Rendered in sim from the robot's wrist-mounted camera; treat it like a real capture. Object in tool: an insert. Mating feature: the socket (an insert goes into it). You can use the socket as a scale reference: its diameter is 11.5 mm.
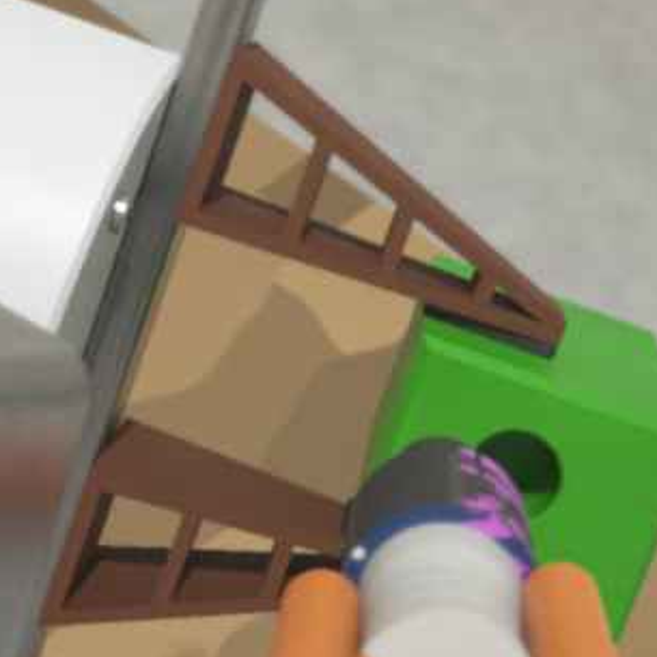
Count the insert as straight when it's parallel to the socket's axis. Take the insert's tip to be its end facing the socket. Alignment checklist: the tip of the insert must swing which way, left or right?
right

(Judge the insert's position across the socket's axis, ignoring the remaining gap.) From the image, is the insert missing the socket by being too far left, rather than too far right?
Yes

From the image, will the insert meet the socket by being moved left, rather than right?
No

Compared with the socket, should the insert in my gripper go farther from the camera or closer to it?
It should go farther from the camera.

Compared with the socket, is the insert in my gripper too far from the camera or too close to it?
It's too close to the camera.
